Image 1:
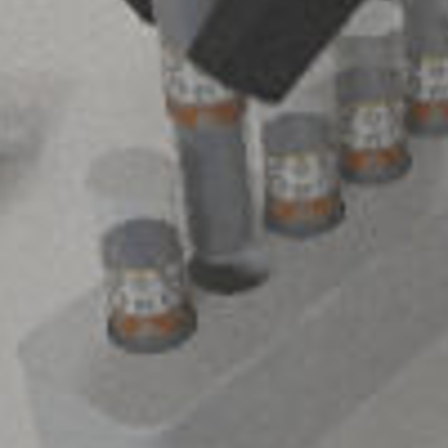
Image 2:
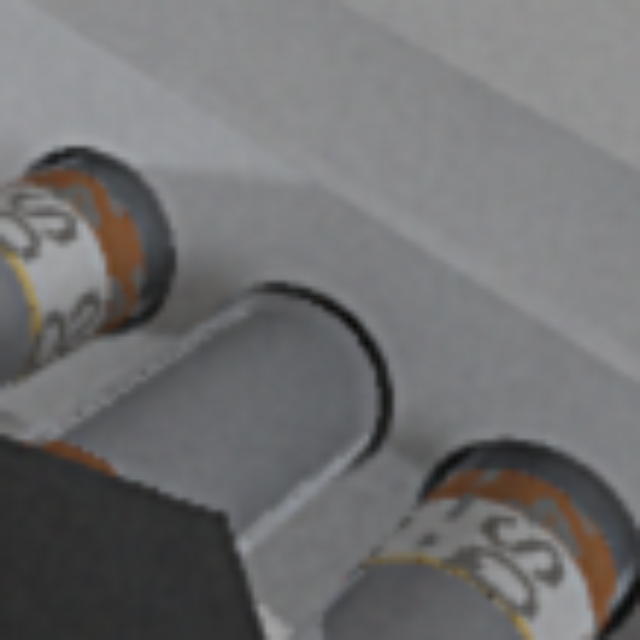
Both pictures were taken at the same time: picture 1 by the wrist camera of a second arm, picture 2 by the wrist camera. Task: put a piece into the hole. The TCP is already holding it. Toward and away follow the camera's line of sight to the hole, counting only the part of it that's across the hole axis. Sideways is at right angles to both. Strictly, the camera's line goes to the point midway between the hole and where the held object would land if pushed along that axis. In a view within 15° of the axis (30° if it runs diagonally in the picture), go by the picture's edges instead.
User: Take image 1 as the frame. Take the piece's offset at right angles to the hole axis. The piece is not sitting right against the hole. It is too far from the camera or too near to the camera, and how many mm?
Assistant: Too far from the camera, by 2.6 mm.

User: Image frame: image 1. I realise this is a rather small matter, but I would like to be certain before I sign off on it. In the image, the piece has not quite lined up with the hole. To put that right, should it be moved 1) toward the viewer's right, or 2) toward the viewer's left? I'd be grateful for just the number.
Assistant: 1
